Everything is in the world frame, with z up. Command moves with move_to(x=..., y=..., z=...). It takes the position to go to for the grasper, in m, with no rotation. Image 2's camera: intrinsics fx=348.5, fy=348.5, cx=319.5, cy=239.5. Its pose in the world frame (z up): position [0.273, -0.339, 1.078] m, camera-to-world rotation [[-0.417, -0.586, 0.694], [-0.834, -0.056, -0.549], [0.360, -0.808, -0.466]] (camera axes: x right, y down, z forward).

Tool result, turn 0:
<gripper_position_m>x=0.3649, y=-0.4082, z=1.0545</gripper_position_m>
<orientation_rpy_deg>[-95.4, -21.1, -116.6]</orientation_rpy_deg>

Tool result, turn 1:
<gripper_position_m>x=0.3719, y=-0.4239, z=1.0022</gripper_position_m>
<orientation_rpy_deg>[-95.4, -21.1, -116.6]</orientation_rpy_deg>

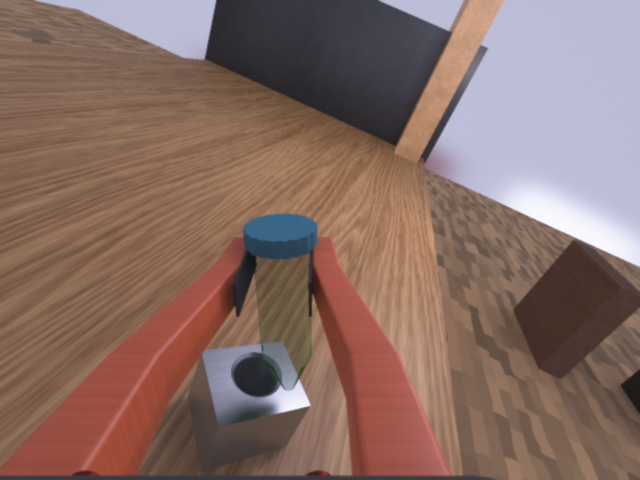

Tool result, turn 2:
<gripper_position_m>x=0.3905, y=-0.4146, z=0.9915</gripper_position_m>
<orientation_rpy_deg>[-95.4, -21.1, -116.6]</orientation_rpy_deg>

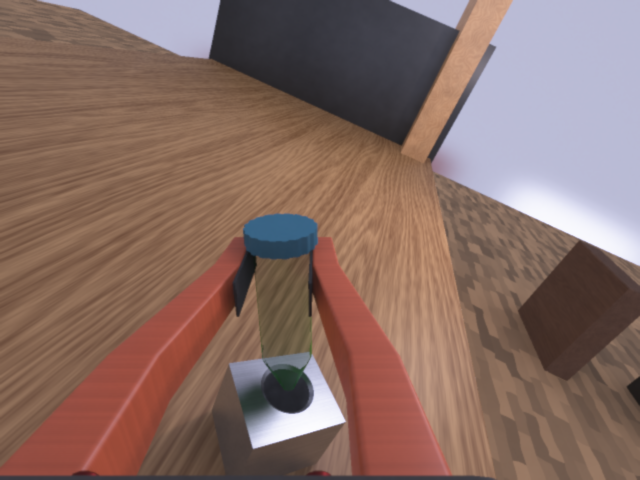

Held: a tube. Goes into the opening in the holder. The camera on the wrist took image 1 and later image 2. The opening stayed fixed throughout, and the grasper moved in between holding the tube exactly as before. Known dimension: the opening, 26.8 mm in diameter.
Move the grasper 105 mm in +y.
move_to(x=0.3905, y=-0.3096, z=0.9915)
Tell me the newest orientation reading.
[-95.4, -21.1, -116.6]
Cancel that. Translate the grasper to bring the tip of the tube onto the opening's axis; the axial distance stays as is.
move_to(x=0.3907, y=-0.4147, z=0.9915)
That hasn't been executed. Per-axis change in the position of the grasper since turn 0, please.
x=0.0256, y=-0.0064, z=-0.0630
